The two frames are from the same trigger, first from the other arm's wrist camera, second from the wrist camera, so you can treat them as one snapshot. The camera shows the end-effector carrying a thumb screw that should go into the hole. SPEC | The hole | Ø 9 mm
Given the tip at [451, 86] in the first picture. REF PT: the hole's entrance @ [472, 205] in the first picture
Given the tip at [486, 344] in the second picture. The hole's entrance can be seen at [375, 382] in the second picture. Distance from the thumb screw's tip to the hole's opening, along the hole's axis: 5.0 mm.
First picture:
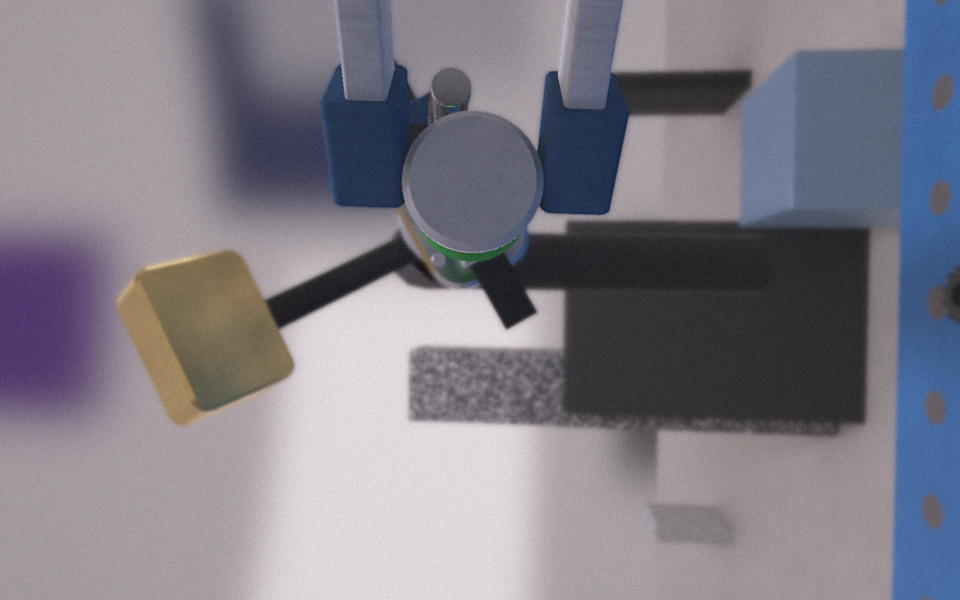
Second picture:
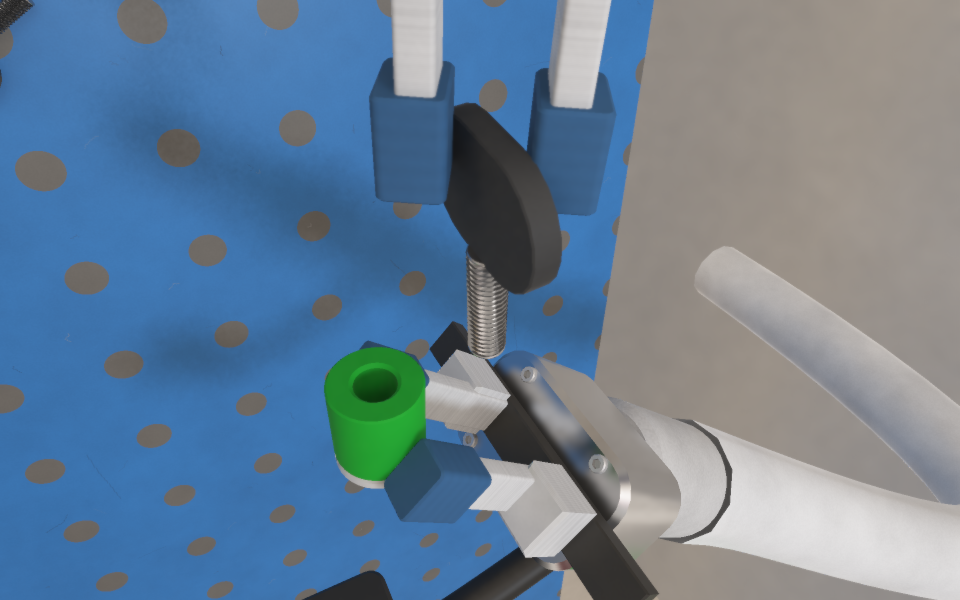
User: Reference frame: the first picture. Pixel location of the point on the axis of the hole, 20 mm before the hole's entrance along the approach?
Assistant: [471, 219]
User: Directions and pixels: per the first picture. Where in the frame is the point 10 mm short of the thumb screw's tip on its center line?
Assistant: [448, 107]
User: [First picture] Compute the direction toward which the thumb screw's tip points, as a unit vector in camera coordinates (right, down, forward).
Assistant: [0.09, -0.10, -0.99]
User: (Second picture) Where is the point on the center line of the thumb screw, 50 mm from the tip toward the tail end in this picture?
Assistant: [490, 135]
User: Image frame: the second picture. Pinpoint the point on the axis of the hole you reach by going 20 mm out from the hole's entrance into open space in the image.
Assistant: [368, 309]
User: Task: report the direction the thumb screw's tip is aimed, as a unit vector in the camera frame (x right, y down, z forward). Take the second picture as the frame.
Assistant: [0.00, 0.66, 0.75]
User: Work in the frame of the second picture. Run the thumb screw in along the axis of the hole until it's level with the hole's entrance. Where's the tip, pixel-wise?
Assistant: [485, 360]
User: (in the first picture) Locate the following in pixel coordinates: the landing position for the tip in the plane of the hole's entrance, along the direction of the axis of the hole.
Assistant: [450, 76]
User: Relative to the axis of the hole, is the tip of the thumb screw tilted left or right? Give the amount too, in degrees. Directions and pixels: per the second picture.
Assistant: right, 3 deg
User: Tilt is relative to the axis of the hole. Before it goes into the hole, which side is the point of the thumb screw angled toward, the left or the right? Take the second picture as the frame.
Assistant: It's angled toward the right.
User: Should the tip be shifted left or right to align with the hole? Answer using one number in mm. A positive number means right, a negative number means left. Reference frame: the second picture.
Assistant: -22.5
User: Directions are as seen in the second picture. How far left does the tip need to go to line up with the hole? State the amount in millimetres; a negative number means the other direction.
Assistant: 22.5
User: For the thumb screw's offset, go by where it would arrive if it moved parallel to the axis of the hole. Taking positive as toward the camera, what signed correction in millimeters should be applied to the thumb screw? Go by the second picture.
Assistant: +5.7 mm
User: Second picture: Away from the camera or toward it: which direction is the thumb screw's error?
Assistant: Away from the camera.
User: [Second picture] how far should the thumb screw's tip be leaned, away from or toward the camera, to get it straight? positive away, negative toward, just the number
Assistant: -6°
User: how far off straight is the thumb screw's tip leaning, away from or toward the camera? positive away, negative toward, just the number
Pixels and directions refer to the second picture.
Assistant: +6°
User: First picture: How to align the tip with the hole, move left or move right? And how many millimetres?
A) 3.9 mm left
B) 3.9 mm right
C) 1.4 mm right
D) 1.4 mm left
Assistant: B
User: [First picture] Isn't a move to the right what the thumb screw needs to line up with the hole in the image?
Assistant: Yes
